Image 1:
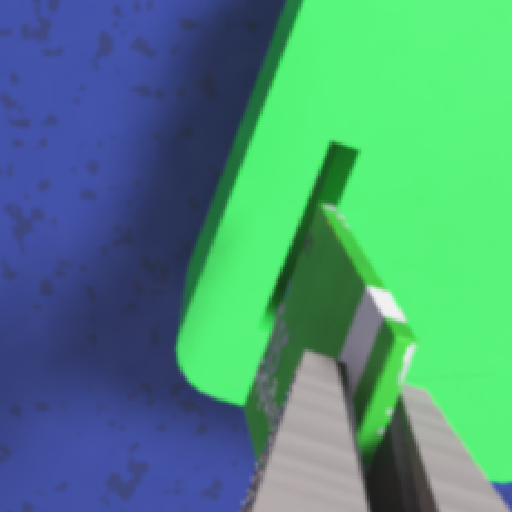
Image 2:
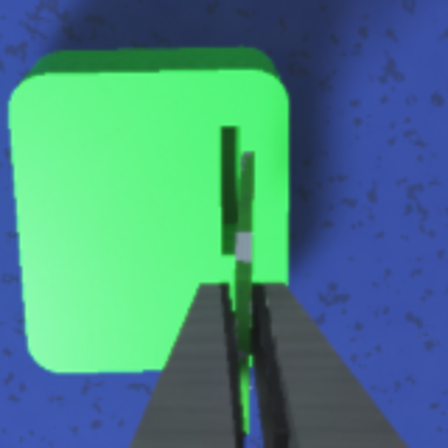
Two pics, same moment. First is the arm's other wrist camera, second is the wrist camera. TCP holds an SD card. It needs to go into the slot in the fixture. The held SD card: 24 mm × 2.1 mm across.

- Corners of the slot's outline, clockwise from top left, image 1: x=330, y=139, x=361, y=149, x=286, y=338, x=256, y=329
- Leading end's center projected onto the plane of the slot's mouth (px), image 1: x=286, y=251
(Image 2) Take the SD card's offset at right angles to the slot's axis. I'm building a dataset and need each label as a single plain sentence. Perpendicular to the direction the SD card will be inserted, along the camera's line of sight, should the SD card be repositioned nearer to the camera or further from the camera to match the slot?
It should be repositioned further from the camera.
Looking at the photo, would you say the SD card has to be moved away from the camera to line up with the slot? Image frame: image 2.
Yes
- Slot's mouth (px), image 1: x=308, y=241
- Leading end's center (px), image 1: x=289, y=306
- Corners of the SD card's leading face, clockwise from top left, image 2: x=241, y=150, x=255, y=150, x=252, y=275, x=240, y=274
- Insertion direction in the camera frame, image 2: [-0.02, -0.23, 0.97]
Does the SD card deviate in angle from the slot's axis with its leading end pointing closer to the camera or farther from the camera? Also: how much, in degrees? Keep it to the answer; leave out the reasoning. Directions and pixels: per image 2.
Closer, 6°
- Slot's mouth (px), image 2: x=230, y=192
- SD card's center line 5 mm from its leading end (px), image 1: x=297, y=327
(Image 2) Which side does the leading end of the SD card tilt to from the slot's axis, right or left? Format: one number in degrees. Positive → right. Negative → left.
7
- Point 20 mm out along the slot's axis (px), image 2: x=238, y=247
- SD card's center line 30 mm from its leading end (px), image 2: x=242, y=349
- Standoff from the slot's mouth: 13 mm
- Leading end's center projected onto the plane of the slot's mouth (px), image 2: x=241, y=181
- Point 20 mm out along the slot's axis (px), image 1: x=316, y=328
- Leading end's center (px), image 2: x=247, y=214
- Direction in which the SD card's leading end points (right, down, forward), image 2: [0.08, -0.34, 0.94]
